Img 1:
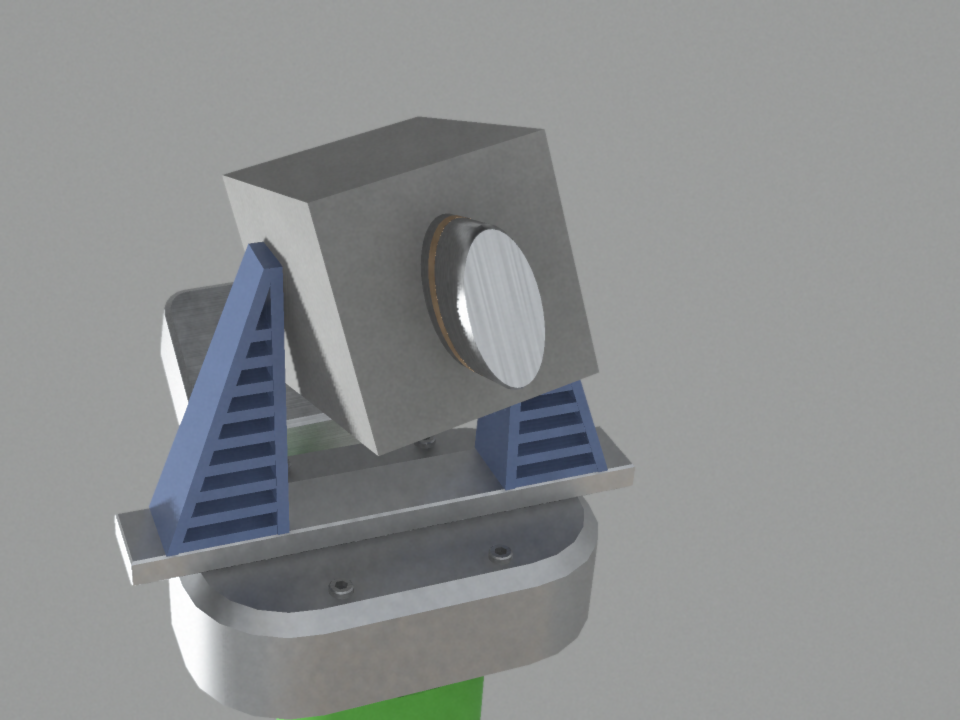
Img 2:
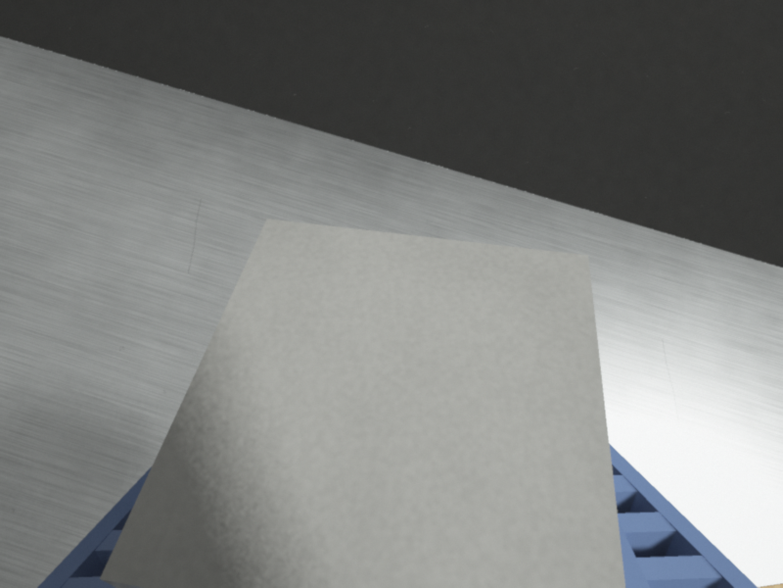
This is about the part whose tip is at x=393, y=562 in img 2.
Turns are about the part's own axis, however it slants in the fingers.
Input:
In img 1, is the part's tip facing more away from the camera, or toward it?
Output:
Toward
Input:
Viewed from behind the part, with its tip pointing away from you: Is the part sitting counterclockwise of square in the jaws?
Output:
No
